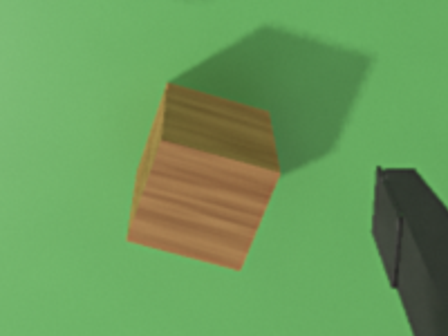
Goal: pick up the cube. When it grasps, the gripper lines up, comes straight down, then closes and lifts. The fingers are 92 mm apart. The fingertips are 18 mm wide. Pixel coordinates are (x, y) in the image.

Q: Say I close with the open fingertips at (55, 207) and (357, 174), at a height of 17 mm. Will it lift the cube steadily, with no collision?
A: Yes.
